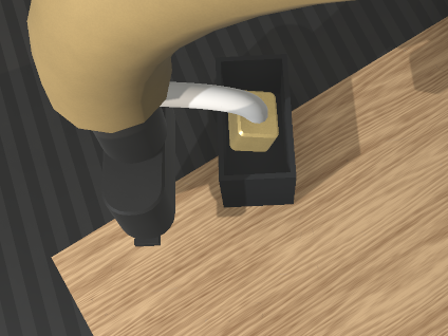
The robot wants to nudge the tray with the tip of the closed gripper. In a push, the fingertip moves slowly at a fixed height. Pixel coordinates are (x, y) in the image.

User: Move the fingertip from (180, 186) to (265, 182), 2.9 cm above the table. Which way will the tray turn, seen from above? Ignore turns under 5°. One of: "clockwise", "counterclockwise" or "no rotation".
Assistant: counterclockwise
